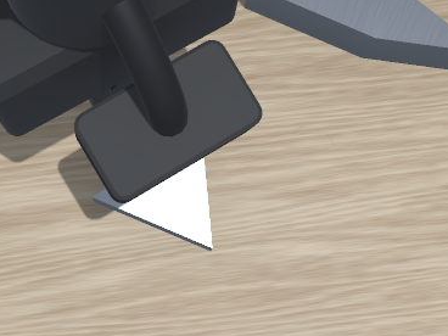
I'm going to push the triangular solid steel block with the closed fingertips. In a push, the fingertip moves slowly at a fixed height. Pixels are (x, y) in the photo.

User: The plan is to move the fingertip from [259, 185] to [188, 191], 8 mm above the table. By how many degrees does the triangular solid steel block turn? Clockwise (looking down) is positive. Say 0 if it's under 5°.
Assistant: 0
